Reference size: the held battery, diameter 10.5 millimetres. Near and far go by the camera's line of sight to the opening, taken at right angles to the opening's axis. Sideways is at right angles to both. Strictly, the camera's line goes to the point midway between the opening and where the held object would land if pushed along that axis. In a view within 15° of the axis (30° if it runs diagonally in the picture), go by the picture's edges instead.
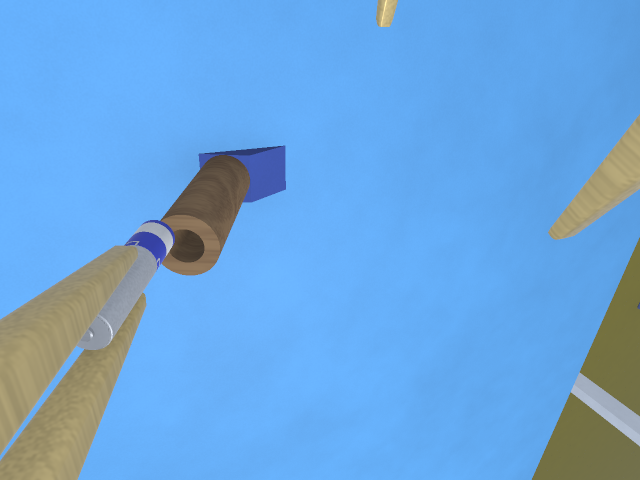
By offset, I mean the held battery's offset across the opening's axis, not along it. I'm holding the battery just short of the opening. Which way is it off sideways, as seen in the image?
Left.
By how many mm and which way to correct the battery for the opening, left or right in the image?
8 mm right
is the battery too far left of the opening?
yes
